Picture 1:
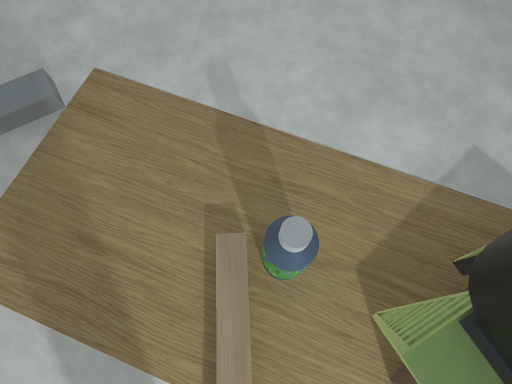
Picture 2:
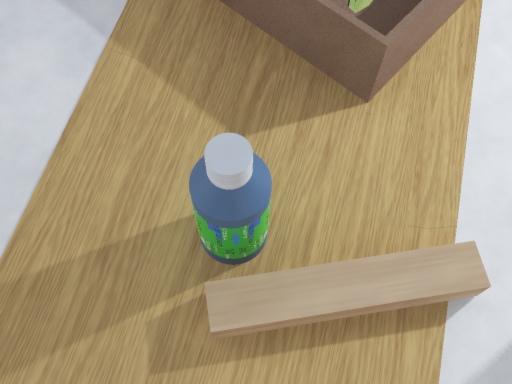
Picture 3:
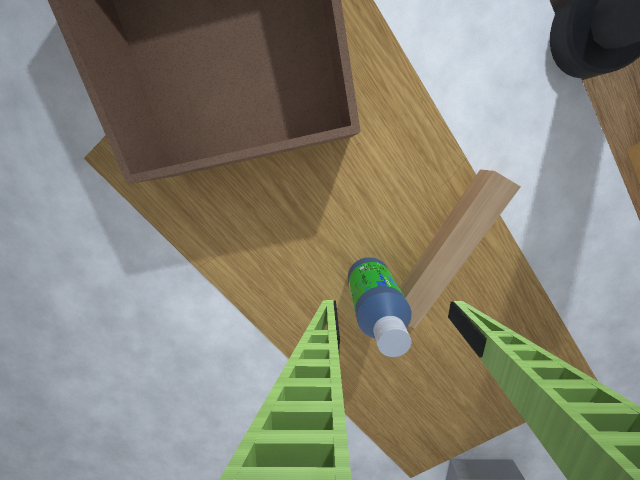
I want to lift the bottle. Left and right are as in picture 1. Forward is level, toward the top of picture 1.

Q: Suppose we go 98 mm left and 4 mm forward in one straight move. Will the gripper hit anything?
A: No
